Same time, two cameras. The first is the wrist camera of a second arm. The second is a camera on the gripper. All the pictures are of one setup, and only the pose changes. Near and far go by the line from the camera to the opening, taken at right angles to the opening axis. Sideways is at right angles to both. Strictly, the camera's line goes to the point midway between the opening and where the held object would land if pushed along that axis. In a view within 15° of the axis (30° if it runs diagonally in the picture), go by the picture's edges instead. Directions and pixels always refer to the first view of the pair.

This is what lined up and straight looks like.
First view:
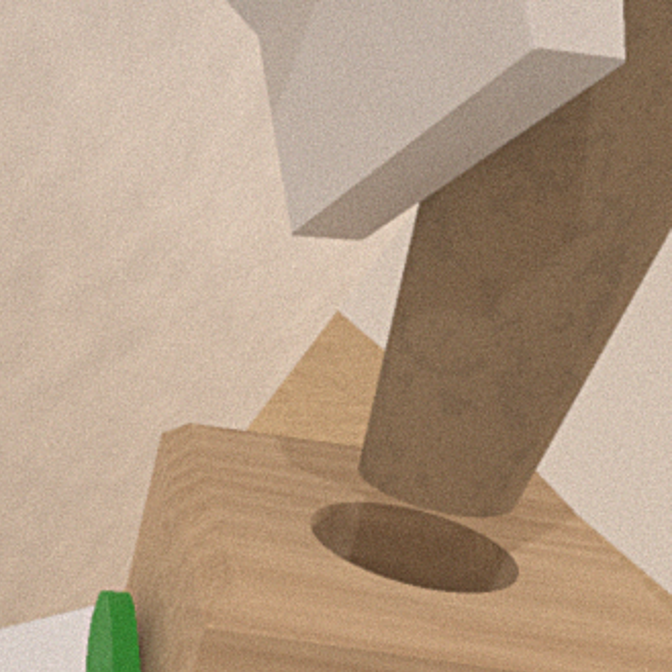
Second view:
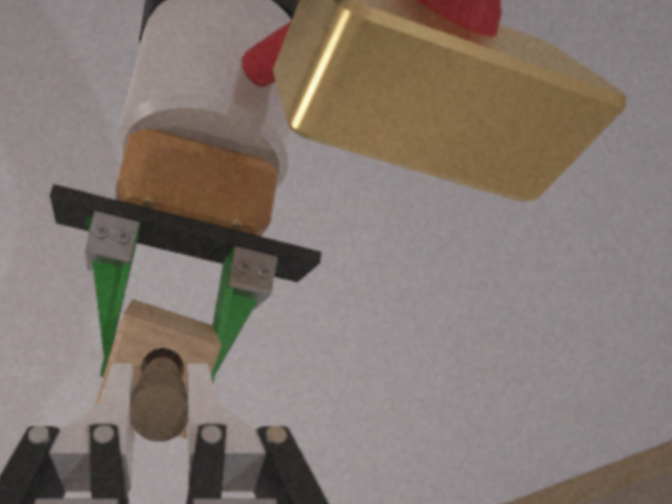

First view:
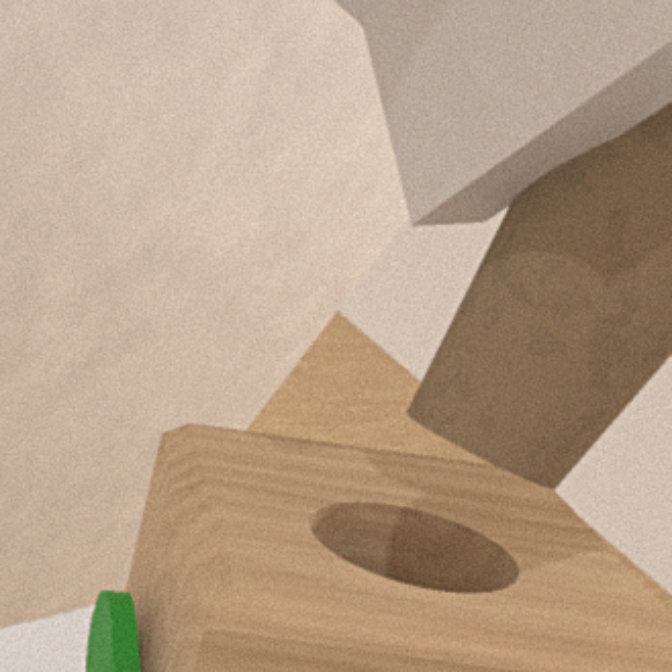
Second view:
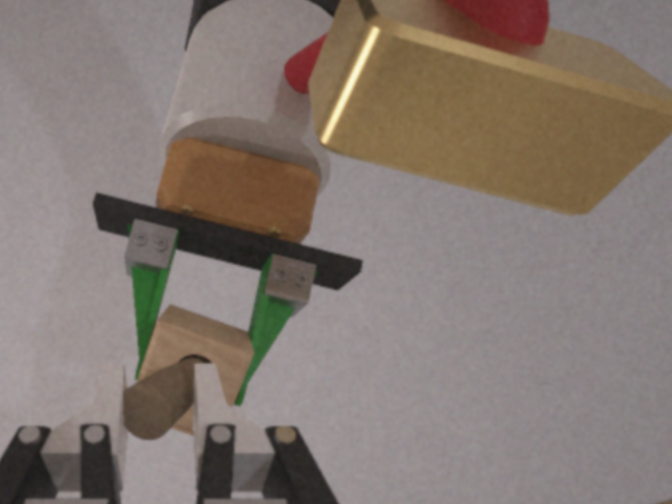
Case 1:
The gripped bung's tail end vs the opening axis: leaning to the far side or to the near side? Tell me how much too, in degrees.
Far side, 11°
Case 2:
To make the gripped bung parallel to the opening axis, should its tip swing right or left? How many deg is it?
Right, 12°
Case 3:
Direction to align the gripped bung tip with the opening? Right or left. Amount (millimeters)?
Left, 1.8 mm

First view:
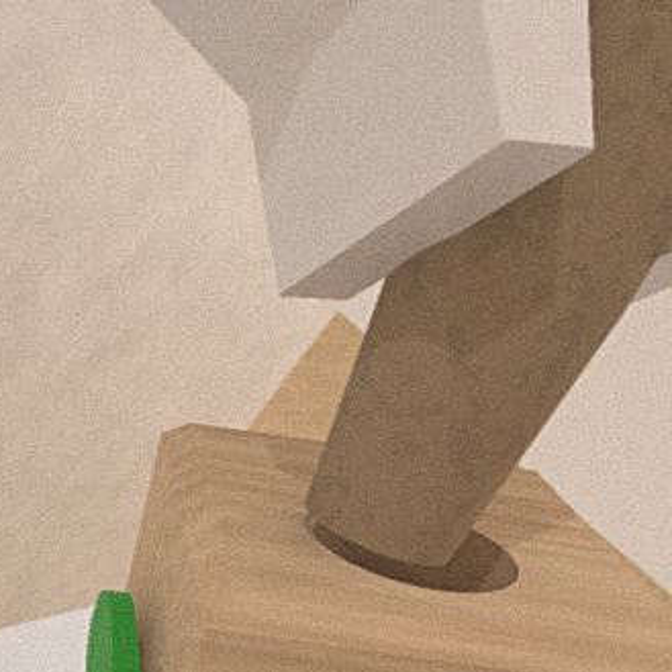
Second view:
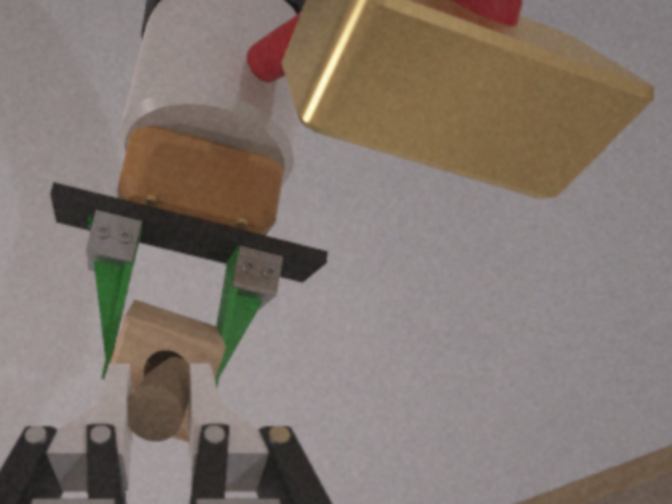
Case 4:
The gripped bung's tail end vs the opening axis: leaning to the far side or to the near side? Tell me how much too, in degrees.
Far side, 6°
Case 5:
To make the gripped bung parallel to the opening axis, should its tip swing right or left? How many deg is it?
Right, 7°
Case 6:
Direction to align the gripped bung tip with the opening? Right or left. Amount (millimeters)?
Right, 2.8 mm

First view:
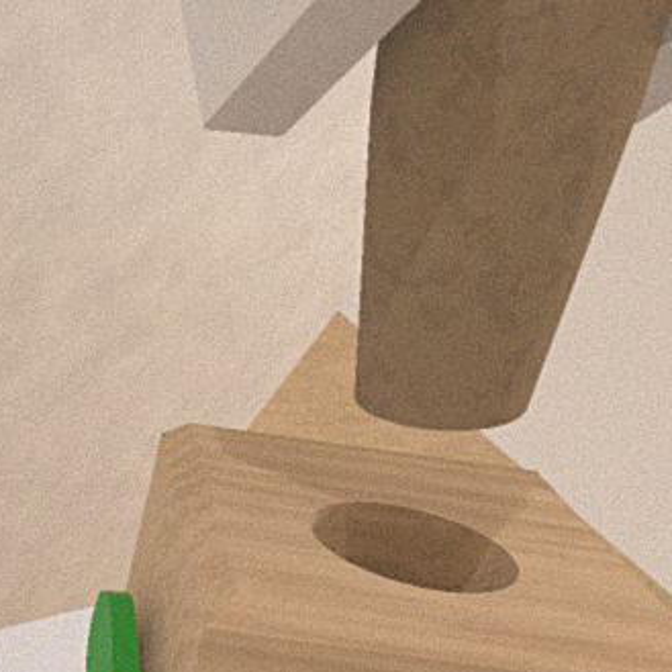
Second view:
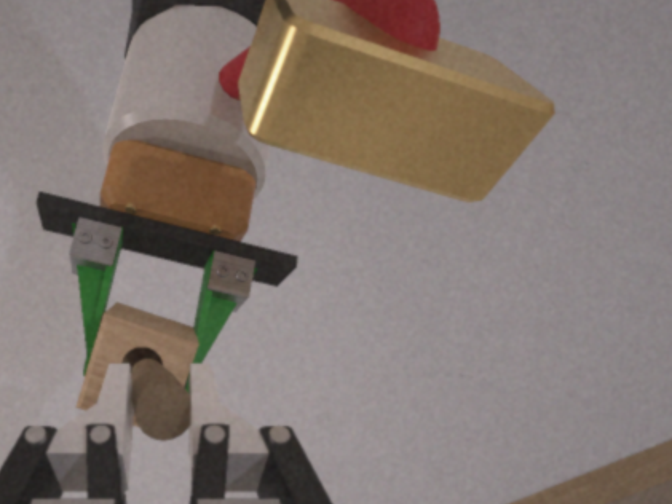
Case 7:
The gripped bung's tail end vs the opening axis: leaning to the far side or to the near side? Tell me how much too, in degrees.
Near side, 6°
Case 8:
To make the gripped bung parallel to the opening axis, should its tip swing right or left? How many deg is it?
Left, 8°
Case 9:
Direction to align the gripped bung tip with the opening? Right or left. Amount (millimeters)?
Right, 1.8 mm

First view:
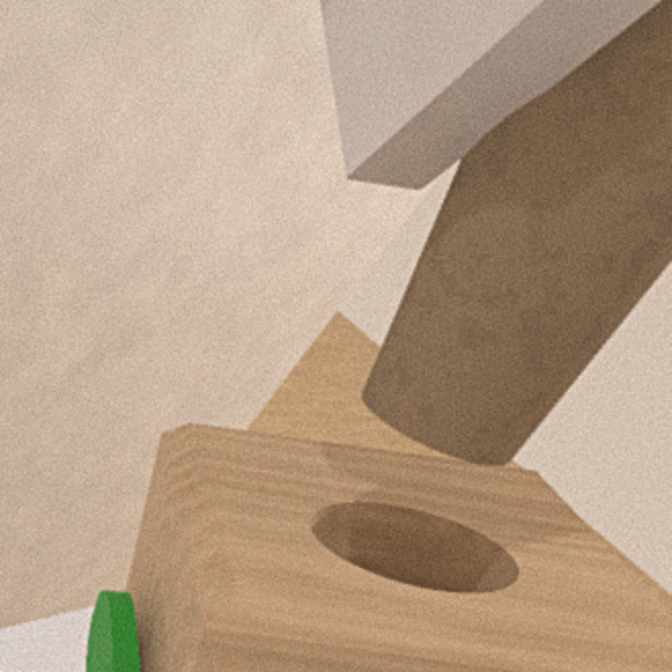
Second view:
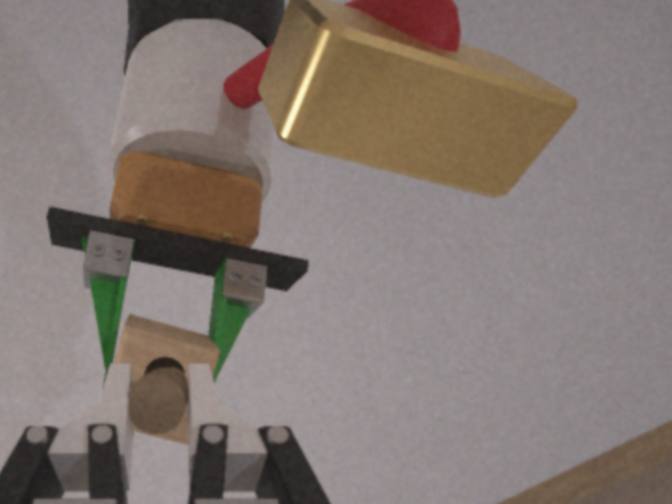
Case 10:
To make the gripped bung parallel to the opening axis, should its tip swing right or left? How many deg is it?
Right, 10°
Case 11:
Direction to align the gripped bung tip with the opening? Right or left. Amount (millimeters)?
Right, 1.4 mm
